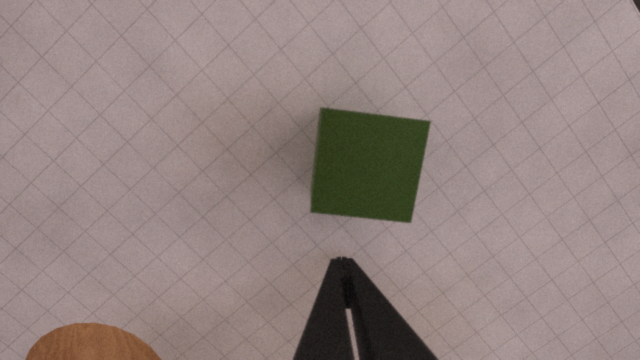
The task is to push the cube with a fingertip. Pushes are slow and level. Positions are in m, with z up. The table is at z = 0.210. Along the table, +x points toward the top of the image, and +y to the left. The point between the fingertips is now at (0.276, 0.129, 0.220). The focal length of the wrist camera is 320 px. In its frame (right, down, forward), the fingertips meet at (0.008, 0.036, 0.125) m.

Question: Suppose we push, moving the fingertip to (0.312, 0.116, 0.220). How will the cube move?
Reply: It slides, and turns counterclockwise by about 10° (seen from above).
